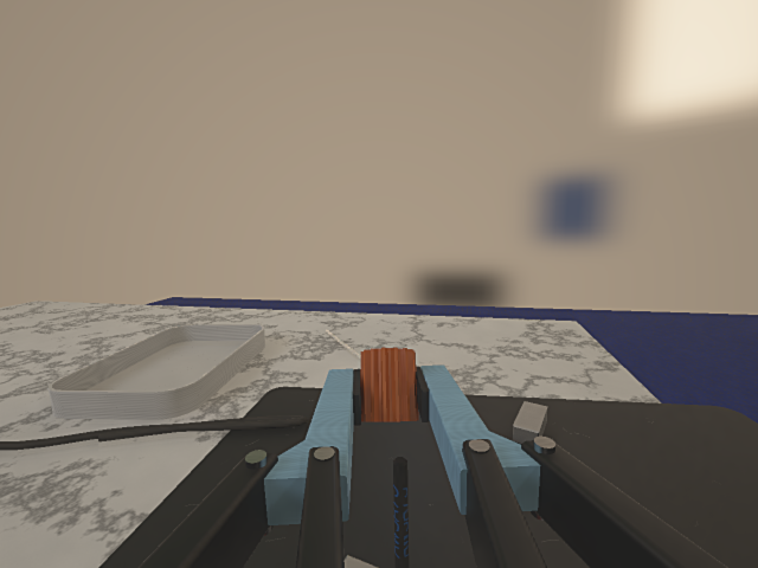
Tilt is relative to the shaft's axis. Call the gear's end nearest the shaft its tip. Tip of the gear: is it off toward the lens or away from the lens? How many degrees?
Toward the lens, 29°
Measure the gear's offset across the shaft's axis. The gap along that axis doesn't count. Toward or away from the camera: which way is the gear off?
Away from the camera
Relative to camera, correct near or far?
Near
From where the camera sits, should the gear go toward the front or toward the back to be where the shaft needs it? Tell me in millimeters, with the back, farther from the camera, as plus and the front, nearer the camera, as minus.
-2.5 mm
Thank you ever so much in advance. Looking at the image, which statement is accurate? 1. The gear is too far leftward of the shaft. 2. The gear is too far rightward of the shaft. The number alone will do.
1
